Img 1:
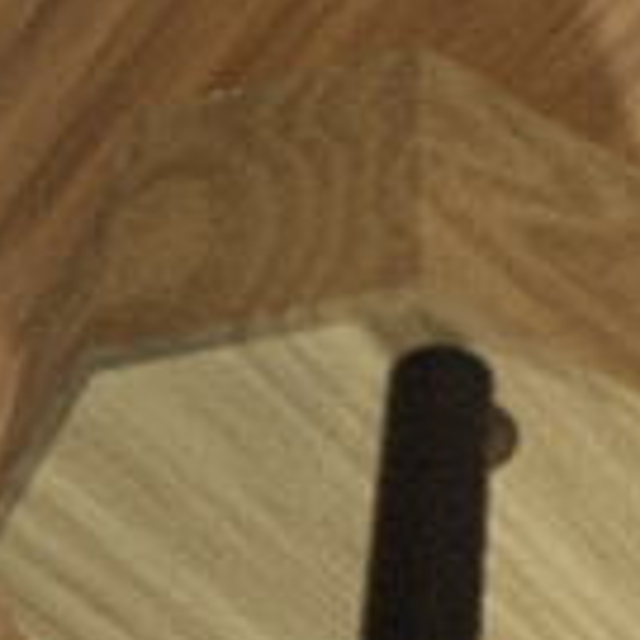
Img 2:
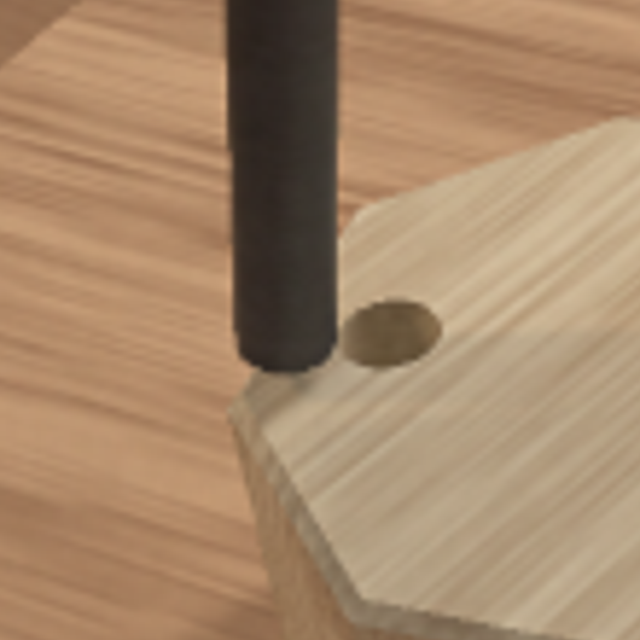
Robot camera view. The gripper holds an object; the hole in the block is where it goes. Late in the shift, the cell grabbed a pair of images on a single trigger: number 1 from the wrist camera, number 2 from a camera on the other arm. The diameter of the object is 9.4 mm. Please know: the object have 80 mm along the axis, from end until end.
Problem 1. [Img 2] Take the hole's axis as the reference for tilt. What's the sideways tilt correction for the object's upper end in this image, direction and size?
Left, 8°
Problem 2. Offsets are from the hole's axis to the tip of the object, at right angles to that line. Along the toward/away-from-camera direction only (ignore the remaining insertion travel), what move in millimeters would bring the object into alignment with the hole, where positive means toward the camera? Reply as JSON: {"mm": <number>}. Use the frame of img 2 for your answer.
{"mm": -2}
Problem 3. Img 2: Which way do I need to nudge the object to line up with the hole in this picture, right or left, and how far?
Right, 10 mm
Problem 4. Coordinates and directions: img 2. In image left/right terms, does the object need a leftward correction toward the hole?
No
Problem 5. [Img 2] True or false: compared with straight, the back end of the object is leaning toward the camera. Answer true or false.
true
